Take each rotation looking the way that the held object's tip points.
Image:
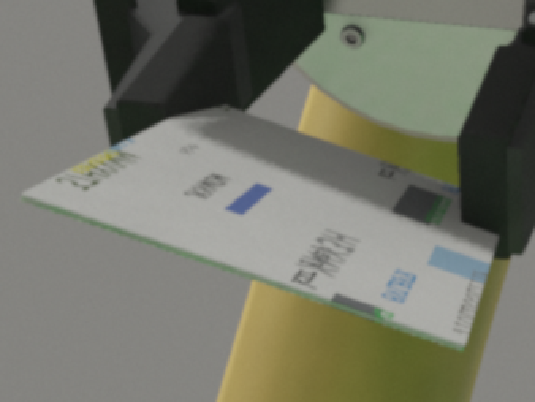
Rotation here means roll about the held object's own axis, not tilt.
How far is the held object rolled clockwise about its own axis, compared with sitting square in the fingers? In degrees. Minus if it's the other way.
-15
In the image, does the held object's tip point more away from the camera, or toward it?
Toward
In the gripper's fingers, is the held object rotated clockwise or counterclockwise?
Counterclockwise
